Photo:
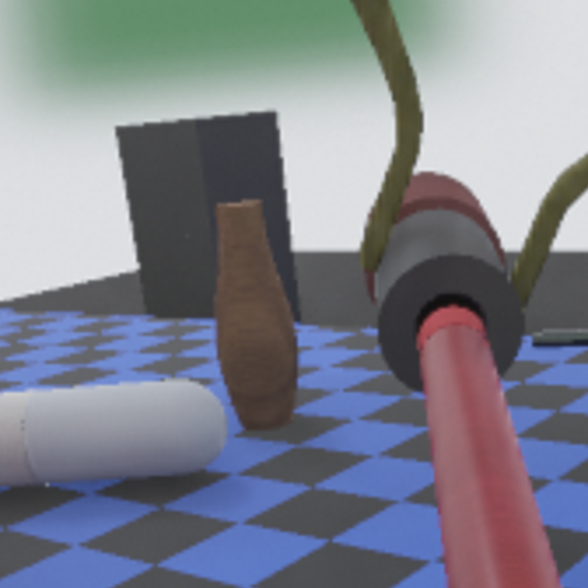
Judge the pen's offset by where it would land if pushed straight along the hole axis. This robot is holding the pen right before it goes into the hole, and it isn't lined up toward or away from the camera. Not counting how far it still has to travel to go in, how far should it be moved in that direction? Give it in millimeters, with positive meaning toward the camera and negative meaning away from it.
-1.5 mm
